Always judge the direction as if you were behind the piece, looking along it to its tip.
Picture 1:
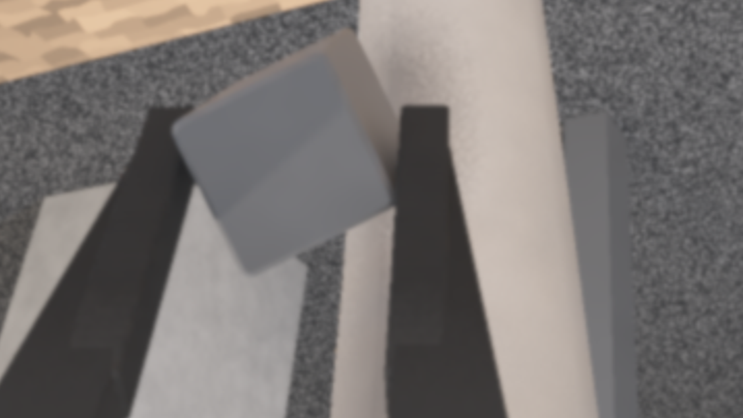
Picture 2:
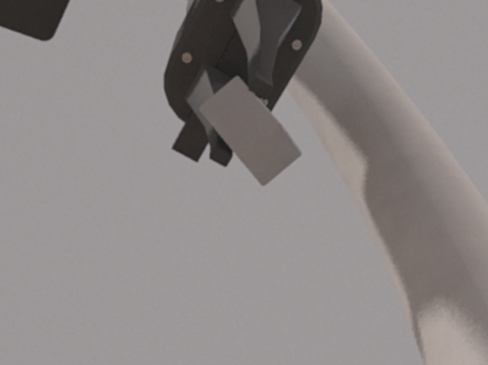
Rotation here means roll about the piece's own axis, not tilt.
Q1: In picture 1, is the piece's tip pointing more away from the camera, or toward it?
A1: Away
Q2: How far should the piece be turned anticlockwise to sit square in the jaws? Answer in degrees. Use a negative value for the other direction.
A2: -26
